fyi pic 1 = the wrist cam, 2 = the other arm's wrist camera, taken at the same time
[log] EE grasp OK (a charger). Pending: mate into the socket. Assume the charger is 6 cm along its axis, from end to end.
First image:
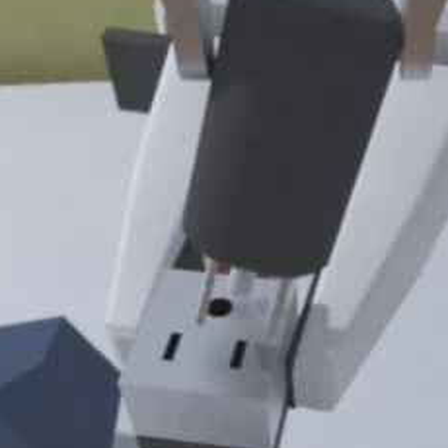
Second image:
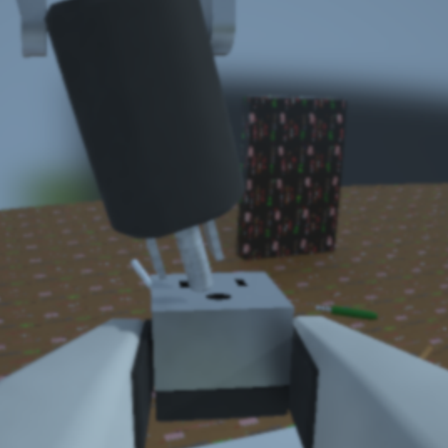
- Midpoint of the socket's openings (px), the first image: (211, 330)
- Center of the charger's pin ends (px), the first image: (236, 307)
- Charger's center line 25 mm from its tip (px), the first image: (268, 192)
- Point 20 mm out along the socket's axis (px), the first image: (198, 253)
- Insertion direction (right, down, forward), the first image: [0.00, 0.65, 0.76]
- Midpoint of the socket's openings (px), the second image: (215, 289)
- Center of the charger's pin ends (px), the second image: (194, 274)
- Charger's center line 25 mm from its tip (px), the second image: (163, 163)
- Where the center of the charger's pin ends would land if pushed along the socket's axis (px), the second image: (194, 293)
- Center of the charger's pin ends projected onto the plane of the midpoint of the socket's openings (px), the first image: (238, 322)

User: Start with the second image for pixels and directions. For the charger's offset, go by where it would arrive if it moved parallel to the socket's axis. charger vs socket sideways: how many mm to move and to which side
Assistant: 4.3 mm, right

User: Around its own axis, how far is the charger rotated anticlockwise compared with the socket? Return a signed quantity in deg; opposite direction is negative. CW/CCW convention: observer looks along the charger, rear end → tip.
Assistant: 9

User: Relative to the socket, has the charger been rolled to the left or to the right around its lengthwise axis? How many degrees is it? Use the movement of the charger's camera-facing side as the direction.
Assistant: Right, 9°

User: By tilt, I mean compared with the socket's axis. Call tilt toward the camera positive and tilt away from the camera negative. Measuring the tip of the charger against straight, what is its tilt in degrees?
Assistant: -16°

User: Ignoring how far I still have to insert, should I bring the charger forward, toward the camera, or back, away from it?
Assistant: I should bring it back.

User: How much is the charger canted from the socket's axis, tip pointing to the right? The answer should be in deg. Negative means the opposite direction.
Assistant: 13

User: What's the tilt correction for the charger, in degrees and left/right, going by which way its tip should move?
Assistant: 13° left

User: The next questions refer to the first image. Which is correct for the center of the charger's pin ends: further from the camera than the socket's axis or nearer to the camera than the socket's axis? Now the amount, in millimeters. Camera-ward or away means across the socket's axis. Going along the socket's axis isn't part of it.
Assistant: Further, 1.0 mm

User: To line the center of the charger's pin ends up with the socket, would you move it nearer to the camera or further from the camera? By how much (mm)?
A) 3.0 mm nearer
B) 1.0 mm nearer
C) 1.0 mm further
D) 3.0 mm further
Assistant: B
